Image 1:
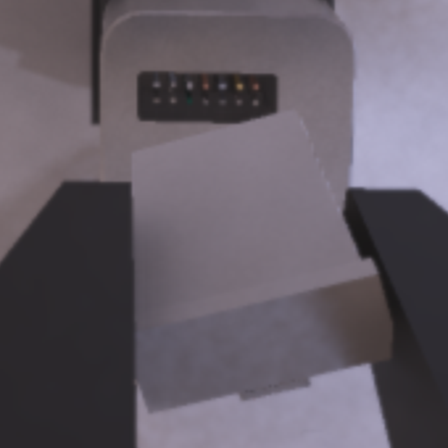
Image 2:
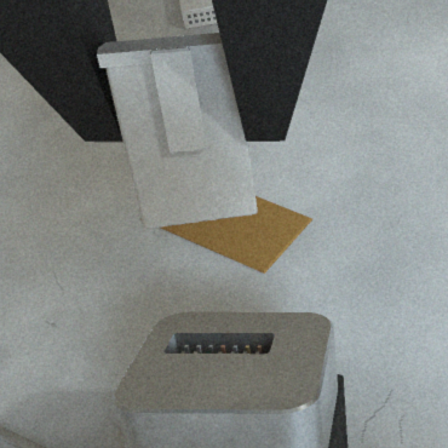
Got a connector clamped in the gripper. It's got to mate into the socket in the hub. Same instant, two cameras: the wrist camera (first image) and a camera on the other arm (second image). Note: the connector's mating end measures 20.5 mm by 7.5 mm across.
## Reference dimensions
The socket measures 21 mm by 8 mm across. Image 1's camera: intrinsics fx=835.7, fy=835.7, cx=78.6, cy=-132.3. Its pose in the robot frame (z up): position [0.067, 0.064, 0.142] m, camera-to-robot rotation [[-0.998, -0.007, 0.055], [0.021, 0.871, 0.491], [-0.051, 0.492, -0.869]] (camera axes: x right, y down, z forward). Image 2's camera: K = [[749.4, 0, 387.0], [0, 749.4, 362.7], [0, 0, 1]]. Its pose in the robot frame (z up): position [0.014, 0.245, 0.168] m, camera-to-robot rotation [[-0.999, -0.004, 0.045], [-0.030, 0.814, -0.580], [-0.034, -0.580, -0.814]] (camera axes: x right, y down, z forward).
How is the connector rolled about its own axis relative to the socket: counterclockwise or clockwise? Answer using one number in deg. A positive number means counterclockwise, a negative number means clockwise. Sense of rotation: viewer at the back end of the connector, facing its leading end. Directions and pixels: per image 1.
17.7
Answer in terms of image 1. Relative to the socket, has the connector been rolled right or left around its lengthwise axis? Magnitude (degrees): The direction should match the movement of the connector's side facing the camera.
17.7° left
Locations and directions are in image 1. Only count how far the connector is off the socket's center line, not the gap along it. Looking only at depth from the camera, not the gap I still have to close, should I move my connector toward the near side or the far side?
Toward the far side.
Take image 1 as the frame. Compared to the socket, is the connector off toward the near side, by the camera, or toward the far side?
Toward the near side, 4 mm.
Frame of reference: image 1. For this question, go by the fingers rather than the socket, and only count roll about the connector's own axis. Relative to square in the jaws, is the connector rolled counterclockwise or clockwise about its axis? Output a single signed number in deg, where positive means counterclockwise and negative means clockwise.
17.8
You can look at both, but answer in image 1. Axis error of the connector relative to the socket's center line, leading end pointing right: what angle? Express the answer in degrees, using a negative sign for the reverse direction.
0.9
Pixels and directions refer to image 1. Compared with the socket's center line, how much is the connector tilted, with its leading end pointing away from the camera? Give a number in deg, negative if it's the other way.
-3.0
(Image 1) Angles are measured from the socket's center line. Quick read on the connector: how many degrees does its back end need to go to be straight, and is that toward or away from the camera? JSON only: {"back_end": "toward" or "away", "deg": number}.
{"back_end": "toward", "deg": 3.0}
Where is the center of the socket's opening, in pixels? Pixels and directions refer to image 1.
[207, 97]
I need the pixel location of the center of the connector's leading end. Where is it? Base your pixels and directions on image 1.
[221, 157]
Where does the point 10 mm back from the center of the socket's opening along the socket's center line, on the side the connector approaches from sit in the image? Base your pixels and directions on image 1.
[214, 127]
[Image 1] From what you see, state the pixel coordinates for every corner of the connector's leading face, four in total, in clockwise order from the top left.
[129, 151], [297, 106], [314, 163], [148, 206]
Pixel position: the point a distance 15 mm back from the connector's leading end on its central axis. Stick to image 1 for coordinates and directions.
[237, 235]
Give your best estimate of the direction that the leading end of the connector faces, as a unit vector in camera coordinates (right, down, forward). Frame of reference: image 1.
[0.06, -0.19, 0.98]
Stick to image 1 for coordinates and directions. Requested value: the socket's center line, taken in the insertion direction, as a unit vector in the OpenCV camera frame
[0.06, -0.14, 0.99]
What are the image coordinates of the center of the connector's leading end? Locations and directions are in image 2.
[200, 213]
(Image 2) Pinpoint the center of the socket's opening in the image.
[220, 343]
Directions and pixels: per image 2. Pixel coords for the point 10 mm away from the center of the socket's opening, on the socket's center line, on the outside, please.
[213, 298]
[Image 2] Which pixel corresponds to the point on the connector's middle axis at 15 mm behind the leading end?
[185, 133]
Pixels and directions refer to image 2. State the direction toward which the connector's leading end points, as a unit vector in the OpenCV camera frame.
[0.03, 0.81, 0.59]
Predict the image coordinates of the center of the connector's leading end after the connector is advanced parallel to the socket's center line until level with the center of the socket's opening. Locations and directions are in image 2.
[220, 333]
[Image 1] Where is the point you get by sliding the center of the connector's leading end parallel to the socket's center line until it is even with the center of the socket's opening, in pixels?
[201, 74]
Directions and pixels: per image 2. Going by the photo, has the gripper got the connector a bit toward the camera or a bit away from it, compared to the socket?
A bit away from the camera, 4 mm.
